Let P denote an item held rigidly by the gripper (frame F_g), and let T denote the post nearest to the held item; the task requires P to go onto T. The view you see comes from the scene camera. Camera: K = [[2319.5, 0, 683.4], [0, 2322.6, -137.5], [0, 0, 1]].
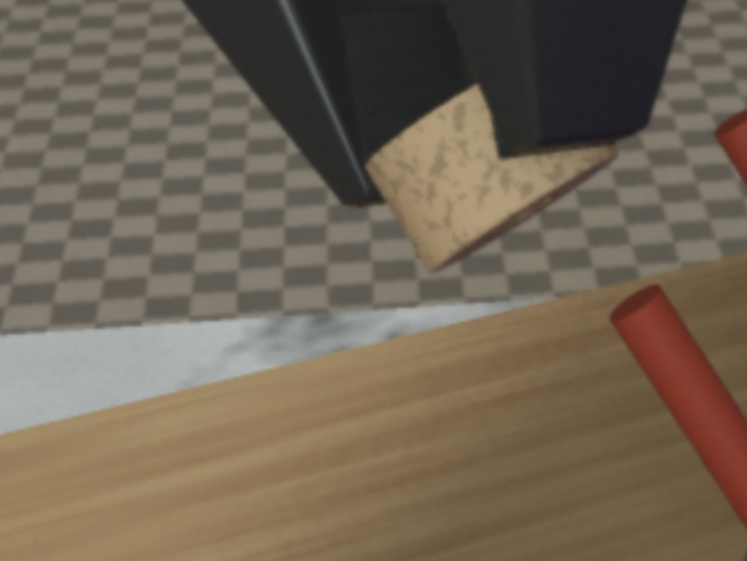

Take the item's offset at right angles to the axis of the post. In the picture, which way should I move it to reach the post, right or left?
right
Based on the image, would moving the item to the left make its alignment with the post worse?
Yes
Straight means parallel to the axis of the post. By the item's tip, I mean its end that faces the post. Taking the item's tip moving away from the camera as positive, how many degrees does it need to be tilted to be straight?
16°
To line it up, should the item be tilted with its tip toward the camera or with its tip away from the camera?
Tilt it 16° with its tip away from the camera.
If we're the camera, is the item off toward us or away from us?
toward us
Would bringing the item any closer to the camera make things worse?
Yes
